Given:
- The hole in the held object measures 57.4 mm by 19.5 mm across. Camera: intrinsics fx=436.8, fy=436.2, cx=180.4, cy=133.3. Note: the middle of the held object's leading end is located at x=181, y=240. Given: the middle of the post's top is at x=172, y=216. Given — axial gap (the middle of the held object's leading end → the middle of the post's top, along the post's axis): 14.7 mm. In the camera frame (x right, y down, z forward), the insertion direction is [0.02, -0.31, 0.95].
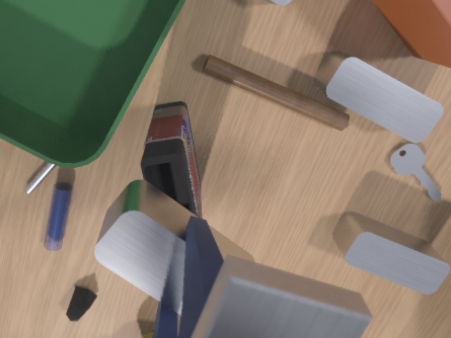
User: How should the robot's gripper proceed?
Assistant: Twist the held object 42° clockwise, as seen from its tail end. Move the held object 4.3 mm left and 2.2 mm towards the camera. Then push it straight on.
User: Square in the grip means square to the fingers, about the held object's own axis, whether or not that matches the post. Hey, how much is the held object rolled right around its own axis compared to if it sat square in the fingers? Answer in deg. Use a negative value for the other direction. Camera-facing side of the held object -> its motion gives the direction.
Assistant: 20
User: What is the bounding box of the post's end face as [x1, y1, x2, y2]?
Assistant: [139, 152, 203, 273]
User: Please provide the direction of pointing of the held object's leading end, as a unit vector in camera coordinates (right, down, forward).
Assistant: [-0.01, -0.31, 0.95]
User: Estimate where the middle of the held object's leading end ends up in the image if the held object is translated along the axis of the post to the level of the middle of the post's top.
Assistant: x=182, y=221
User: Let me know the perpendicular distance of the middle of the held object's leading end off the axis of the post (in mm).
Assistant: 4.9
